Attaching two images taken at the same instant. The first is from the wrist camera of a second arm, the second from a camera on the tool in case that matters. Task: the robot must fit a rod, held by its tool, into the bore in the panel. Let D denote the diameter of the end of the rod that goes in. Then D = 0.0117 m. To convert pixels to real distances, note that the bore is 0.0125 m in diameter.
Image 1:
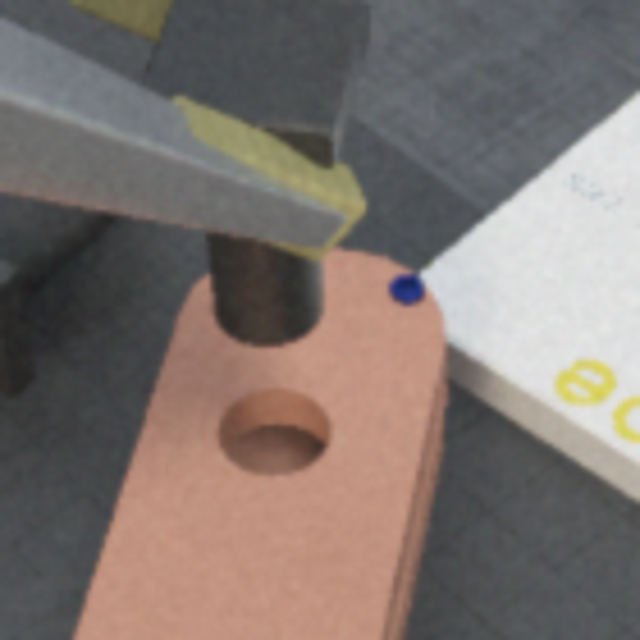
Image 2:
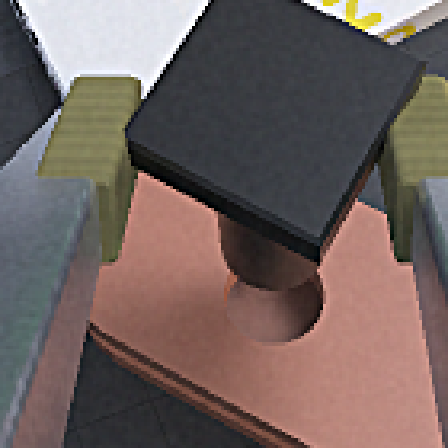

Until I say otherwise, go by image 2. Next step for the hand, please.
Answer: It's lined up and straight, so push it straight in.
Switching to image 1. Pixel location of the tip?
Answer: (269, 306)
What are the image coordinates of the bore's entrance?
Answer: (274, 432)
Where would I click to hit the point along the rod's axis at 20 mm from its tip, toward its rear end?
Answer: (259, 166)
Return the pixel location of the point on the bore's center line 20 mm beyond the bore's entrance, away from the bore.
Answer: (266, 306)
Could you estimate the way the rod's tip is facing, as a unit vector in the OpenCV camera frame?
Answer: [0.04, 0.73, 0.69]
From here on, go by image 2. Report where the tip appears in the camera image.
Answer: (273, 239)
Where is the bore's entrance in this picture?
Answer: (274, 295)
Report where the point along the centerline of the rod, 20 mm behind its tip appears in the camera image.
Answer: (273, 167)
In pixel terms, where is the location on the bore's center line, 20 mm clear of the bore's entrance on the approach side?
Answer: (274, 242)
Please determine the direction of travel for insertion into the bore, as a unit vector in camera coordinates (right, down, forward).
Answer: [0.00, 0.45, 0.89]
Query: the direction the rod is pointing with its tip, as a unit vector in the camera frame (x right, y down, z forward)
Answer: [0.00, 0.45, 0.89]
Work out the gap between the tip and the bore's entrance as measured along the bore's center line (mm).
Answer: 20
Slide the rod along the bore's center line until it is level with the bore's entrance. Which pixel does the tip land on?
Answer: (273, 293)
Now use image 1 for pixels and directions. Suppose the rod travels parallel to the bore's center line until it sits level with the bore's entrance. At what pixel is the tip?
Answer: (277, 431)
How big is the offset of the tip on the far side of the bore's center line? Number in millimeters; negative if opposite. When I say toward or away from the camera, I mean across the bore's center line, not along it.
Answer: 0
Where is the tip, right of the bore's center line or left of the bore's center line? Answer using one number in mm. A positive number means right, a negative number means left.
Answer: 0
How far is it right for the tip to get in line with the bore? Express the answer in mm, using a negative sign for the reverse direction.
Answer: 0
